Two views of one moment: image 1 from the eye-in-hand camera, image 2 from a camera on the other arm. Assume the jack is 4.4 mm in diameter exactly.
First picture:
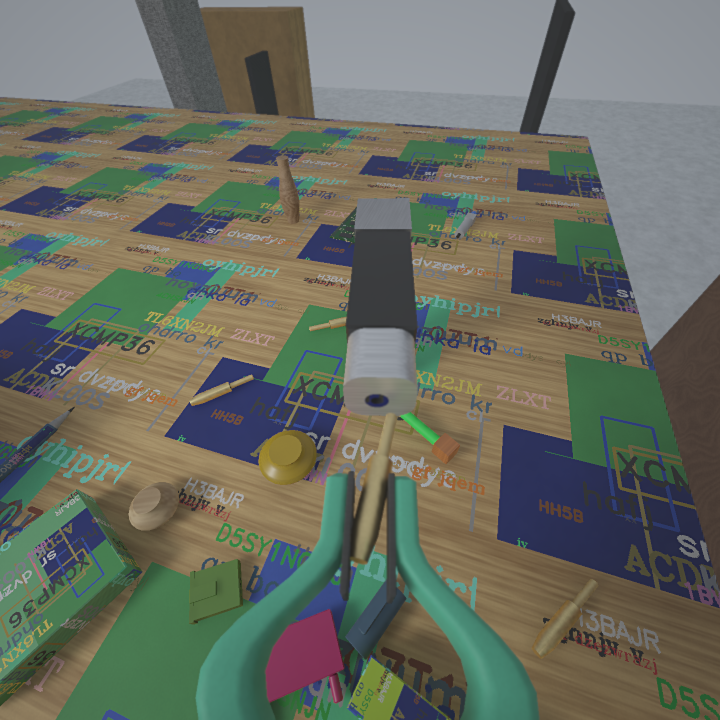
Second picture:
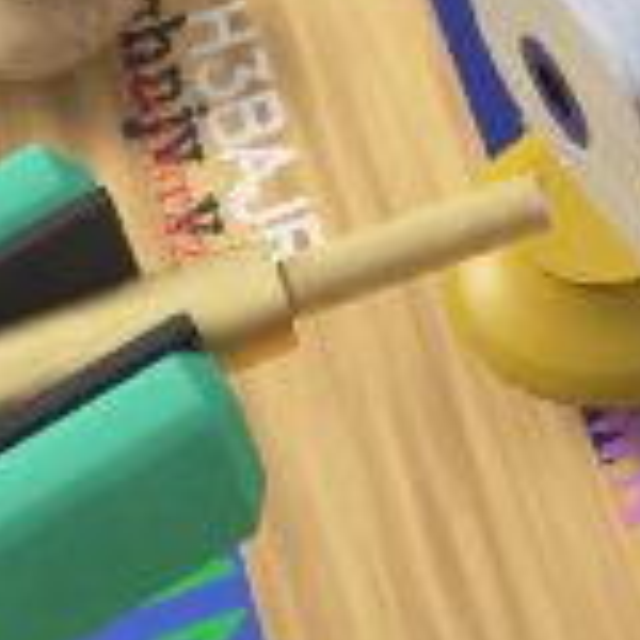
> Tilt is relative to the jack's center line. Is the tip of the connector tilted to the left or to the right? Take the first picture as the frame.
The tip is tilted to the right.
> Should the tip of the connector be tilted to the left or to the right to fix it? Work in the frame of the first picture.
The tip should be tilted to the left.
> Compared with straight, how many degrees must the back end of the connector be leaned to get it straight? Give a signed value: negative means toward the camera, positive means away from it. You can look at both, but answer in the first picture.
+4°
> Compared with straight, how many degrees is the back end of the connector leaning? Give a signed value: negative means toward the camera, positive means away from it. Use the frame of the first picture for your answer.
-4°
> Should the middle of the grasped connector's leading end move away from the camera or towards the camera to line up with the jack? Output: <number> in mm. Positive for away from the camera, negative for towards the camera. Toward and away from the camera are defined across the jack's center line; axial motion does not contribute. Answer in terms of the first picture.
-2.5
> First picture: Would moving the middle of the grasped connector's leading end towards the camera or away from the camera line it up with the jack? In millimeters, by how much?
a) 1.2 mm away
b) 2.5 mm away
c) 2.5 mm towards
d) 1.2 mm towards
c
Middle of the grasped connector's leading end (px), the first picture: (392, 415)
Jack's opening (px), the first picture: (376, 400)
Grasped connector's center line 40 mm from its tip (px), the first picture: (364, 533)
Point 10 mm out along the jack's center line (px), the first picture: (376, 425)
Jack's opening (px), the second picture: (554, 90)
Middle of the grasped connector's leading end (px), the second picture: (547, 198)
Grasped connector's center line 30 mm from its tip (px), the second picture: (94, 357)
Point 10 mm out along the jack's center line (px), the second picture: (424, 167)
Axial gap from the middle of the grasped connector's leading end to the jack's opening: 4.3 mm
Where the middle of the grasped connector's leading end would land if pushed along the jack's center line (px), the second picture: (602, 165)
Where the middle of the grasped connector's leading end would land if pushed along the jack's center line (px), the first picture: (391, 404)
